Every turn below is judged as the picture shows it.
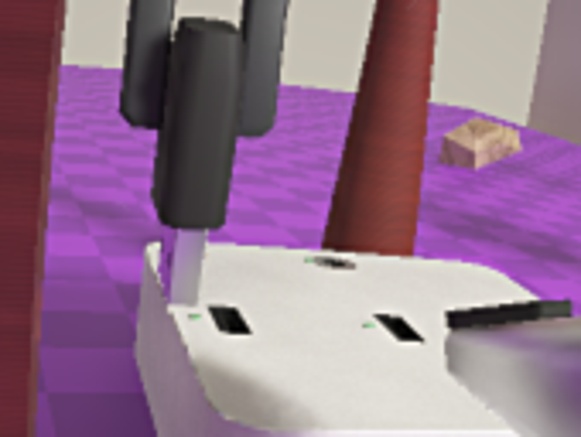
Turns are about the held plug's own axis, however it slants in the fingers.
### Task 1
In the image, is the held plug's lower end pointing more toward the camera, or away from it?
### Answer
Away

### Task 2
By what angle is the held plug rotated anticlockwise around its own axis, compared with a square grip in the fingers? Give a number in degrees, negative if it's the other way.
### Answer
0
